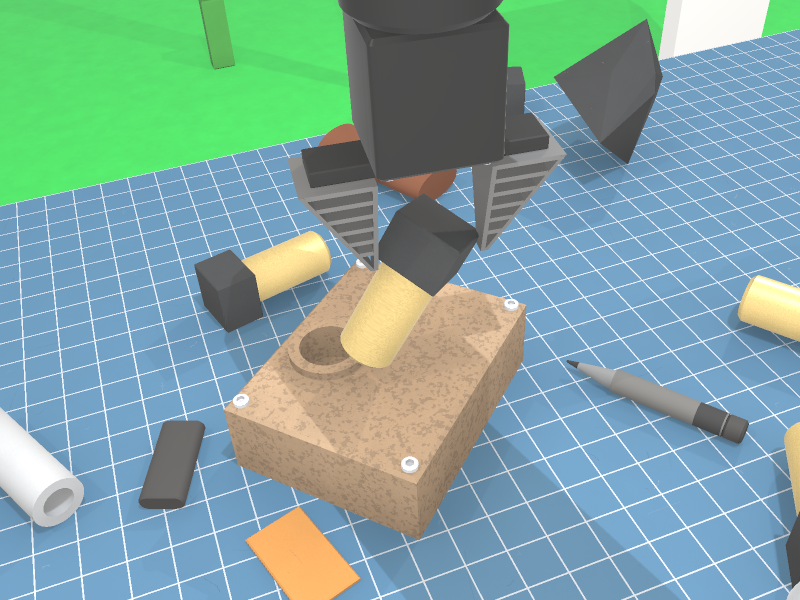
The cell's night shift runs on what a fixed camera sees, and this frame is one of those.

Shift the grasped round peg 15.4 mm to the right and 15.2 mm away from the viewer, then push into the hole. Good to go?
Not yet. That move goes the wrong way. Swing the grasped round peg's upper end 29.8° to the left and 2.9° toward the viewer, pivoting on its tip. Shift the grasped round peg 15.4 mm to the left and 15.2 mm away from the viewer. Then slide it straight in.
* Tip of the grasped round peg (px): (364,350)
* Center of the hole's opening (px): (327,345)
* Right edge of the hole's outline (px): (356,341)
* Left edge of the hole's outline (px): (299,348)
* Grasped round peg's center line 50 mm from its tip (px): (419,258)
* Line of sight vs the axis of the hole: 47.7°
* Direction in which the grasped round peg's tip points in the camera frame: [-0.45, 0.75, 0.49]
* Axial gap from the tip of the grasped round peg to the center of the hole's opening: 8.2 mm
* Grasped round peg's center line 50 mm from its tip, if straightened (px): (355,255)
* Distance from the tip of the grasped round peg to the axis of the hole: 21.7 mm
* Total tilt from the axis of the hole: 29.9°
